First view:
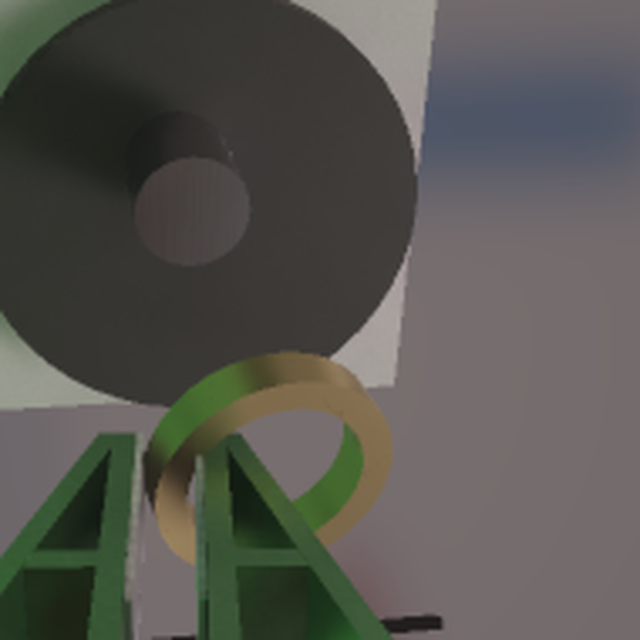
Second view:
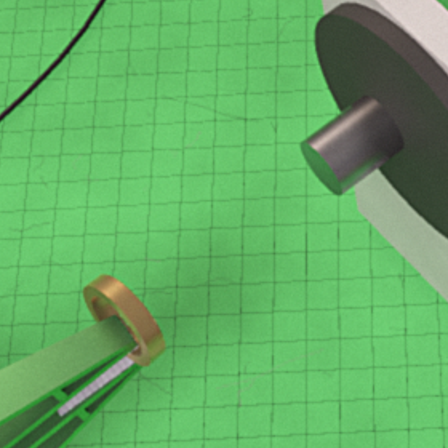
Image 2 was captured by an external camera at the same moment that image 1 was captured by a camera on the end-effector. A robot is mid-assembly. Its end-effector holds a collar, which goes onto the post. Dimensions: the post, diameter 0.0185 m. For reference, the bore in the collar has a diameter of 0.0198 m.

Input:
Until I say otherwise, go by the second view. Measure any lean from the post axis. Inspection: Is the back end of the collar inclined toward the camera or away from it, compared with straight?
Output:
The back end is inclined 11° toward the camera.

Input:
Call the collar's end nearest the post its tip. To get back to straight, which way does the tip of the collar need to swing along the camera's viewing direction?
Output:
Toward the camera

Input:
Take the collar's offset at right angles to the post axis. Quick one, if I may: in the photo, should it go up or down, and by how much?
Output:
Up, 0.9 mm

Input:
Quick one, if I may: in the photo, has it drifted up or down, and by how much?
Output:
Down, 0.9 mm
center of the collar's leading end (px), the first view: (259, 450)
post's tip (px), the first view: (192, 212)
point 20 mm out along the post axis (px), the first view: (210, 267)
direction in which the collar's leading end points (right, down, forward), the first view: [-0.29, -0.56, 0.77]
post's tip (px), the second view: (320, 169)
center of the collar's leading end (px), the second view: (132, 314)
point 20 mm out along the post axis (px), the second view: (263, 211)
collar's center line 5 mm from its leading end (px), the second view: (117, 325)
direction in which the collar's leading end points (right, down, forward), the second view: [0.68, -0.58, 0.45]
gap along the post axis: 64.8 mm
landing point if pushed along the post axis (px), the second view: (322, 171)
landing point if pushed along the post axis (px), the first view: (187, 216)

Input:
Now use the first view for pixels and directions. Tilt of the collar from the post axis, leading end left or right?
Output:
left

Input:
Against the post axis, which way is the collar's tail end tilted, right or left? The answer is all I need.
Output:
right
